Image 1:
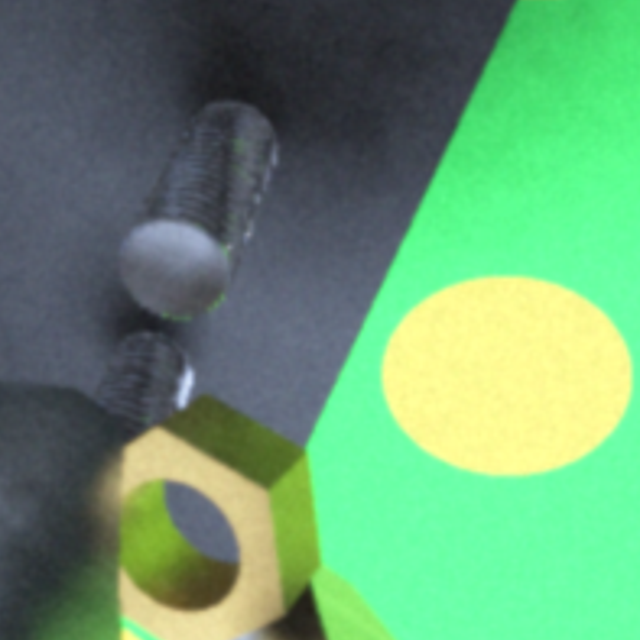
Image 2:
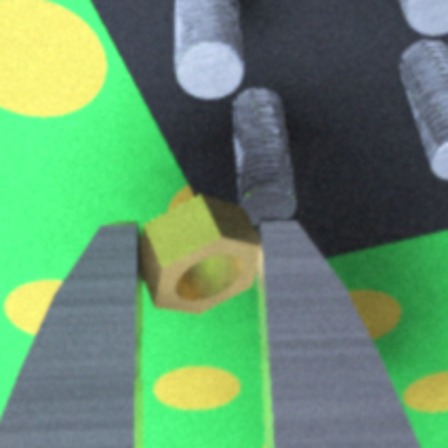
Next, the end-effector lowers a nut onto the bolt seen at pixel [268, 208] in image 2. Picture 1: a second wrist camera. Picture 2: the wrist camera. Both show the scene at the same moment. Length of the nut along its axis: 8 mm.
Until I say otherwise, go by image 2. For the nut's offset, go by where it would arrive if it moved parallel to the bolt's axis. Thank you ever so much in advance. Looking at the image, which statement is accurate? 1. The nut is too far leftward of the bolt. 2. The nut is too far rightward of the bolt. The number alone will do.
1
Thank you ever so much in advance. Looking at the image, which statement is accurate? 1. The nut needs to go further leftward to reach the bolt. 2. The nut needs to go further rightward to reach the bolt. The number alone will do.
2
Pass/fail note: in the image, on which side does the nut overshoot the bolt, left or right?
Left
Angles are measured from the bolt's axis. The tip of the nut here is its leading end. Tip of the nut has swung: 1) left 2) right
1
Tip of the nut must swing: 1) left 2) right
2
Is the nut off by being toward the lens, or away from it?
Toward the lens, 8.1 mm.
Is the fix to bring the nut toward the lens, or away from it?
Away from the lens, 8.1 mm.
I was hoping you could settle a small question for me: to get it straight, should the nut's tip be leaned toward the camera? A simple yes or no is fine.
No
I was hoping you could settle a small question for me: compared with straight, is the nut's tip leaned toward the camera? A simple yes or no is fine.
Yes
